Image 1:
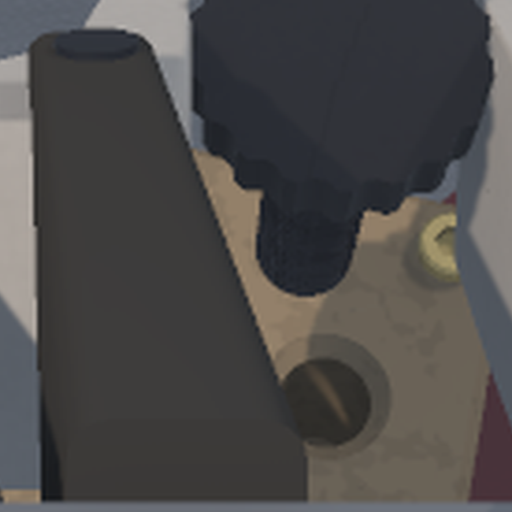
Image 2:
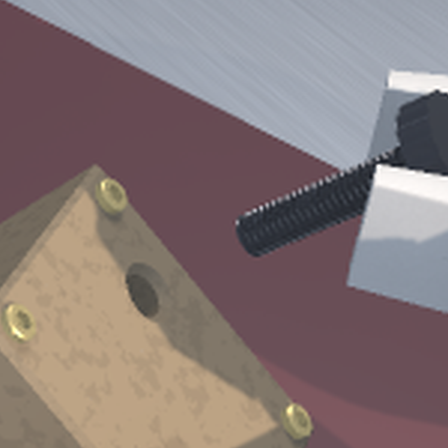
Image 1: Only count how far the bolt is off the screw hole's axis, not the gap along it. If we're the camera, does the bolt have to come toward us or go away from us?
toward us
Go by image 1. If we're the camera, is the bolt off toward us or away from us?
away from us
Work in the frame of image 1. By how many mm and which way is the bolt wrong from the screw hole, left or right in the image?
3.5 mm left
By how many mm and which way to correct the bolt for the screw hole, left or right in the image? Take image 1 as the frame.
3.5 mm right
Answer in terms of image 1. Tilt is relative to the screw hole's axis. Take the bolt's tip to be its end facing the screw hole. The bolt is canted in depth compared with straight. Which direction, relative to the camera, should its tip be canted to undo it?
Toward the camera
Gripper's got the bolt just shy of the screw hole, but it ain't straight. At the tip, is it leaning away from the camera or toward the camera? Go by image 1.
Away
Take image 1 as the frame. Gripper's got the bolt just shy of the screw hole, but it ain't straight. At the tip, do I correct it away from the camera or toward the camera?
Toward
